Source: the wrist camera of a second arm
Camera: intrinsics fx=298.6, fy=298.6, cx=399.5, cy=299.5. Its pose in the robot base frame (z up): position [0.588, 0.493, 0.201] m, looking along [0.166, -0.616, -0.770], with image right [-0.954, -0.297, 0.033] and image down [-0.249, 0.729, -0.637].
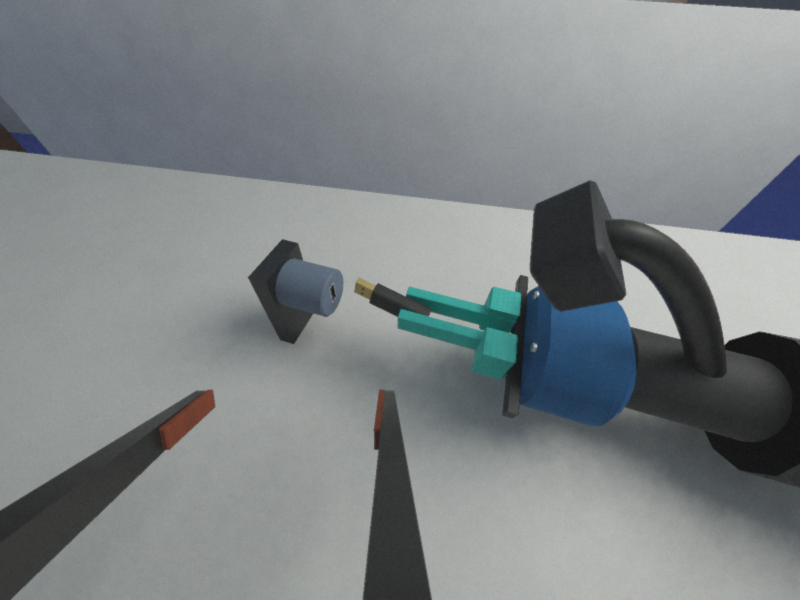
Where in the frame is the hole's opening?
[333, 292]
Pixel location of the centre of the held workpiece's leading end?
[356, 284]
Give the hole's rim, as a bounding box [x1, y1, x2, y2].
[329, 283, 335, 301]
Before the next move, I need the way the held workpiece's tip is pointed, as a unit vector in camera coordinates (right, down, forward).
[-0.90, -0.44, 0.02]
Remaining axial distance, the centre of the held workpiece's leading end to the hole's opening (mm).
13.3 mm
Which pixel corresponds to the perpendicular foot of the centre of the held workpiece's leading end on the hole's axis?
[352, 297]
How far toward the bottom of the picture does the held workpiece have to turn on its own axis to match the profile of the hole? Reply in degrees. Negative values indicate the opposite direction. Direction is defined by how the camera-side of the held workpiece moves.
-4
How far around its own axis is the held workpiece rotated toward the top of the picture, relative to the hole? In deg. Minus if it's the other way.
-4
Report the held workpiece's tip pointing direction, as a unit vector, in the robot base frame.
[0.97, -0.06, 0.23]
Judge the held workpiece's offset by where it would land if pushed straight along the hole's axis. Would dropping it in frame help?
Yes
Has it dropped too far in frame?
No
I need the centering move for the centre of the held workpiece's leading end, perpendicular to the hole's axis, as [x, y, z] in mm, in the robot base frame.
[0.0, 7.4, -4.5]
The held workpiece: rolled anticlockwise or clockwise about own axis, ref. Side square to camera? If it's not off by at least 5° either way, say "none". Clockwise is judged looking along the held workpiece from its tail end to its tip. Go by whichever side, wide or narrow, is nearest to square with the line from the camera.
Clockwise
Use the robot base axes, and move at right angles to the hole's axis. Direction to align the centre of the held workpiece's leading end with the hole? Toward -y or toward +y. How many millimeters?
+y, 7.4 mm
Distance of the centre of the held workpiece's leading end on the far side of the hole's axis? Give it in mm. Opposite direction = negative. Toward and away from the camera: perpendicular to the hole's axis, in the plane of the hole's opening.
1.0
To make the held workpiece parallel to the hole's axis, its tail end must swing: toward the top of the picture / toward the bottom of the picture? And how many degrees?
Up, 11°
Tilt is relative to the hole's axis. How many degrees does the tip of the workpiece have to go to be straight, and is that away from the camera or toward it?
8°, away from the camera
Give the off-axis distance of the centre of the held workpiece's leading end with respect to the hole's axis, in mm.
8.7 mm
